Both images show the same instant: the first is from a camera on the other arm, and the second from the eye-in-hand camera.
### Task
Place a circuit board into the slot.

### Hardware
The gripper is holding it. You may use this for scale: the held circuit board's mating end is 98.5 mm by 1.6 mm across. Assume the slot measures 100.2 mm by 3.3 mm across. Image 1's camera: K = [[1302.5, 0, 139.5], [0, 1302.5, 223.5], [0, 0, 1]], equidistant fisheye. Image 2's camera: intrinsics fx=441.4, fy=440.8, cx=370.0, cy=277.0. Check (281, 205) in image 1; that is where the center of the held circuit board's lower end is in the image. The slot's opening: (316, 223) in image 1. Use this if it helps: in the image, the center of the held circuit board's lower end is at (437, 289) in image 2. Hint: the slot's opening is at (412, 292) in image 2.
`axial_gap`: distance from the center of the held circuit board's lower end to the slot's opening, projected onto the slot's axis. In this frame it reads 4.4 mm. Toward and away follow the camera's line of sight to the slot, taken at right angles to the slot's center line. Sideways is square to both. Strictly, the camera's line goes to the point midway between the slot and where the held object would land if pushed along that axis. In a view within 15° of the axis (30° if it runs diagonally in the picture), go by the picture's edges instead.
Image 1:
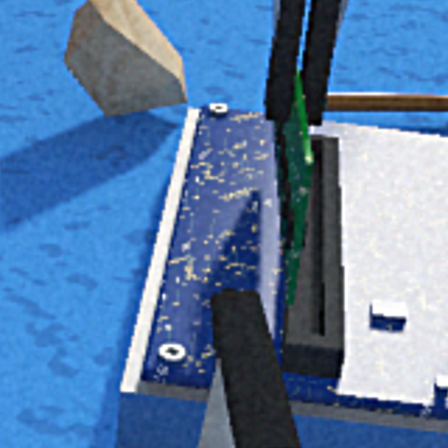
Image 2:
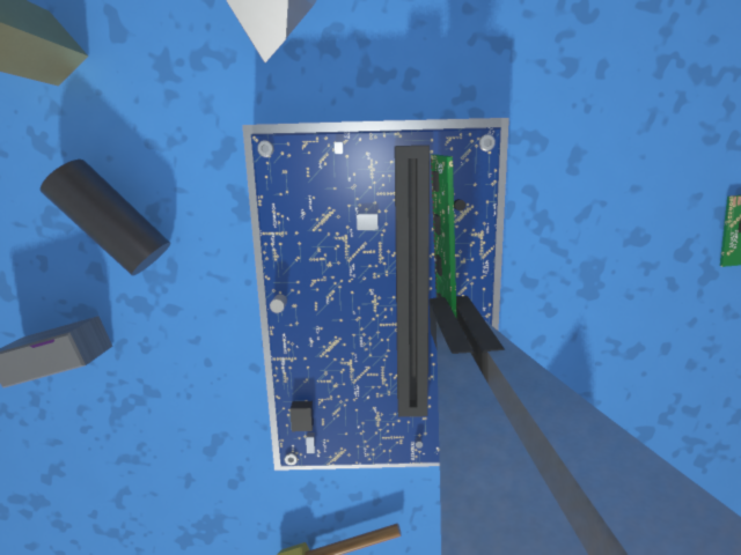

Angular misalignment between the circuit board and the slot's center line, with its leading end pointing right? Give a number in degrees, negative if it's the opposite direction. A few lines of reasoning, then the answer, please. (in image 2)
Leading end at (437, 289)
10 mm back along its center line: (442, 298)
If it were straight, that would be at (441, 297)
The difference has a component of 0.0 px right
At about 2.84 px/mm, that's 0.0 / 2.84 = 0.0 mm
Its tail end leans asin(0.0 / 10) = 0° that way
Answer: 0
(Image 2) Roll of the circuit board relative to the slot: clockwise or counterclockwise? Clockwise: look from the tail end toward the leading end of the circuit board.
Counterclockwise
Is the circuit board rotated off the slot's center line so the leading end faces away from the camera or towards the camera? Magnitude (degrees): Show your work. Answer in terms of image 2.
If it were straight, the circuit board would be seen about 18° from end-on
It's seen about 21° from end-on
Its tail end leans 21 - 18 = 3° away from the camera, so its leading end points towards the camera
Answer: 3 degrees towards
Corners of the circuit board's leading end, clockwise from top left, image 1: (272, 133), (278, 134), (293, 300), (285, 299)
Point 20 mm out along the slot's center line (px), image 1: (329, 145)
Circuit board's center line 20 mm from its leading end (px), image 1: (291, 124)
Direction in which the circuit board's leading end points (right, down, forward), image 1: [-0.07, 0.90, 0.42]
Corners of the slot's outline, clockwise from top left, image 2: (408, 161), (417, 161), (417, 405), (409, 405)
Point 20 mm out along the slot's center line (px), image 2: (418, 308)
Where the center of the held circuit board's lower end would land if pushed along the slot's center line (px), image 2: (435, 286)
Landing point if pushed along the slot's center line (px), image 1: (279, 222)
